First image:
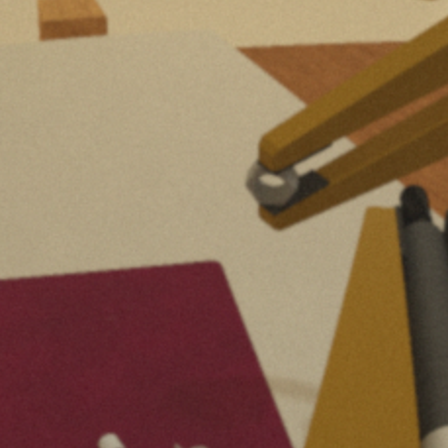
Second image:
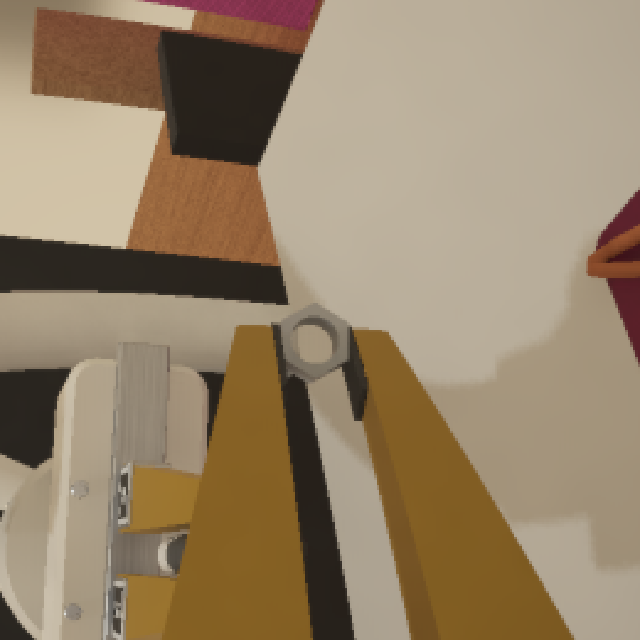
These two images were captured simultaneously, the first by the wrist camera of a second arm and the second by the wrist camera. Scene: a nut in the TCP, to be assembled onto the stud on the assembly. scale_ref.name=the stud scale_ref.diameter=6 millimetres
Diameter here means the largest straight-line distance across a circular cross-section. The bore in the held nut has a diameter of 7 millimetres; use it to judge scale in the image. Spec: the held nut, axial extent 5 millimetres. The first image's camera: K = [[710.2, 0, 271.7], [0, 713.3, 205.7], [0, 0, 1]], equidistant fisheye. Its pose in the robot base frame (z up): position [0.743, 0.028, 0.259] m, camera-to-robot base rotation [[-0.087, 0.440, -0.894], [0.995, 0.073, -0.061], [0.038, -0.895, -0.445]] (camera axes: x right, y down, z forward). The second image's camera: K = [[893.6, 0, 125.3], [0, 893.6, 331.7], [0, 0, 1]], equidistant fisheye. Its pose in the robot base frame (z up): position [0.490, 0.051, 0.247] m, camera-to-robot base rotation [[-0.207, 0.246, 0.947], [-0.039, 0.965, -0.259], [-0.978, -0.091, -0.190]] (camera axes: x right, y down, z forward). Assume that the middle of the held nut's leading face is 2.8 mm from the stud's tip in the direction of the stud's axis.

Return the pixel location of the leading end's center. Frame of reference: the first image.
(270, 188)

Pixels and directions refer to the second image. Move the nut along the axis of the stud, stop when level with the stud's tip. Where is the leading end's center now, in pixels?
(303, 351)

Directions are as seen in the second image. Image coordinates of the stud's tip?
(290, 550)

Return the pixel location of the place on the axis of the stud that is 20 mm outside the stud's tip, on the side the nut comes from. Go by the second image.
(344, 546)

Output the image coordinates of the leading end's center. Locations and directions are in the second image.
(309, 347)

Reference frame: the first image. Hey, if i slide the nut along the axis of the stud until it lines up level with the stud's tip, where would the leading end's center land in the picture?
(269, 194)

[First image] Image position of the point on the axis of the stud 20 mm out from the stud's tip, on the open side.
(405, 155)

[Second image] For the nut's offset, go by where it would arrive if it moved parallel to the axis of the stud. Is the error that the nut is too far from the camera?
Yes

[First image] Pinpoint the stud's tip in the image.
(413, 196)

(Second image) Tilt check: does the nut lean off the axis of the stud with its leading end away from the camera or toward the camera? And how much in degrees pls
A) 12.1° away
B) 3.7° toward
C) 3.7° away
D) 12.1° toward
A

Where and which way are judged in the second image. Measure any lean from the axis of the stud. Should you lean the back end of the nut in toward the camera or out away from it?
away

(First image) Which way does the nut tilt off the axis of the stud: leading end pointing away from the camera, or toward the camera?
away

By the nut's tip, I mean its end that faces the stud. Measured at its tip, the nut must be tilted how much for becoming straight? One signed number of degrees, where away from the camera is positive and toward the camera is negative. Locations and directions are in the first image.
-12.2°
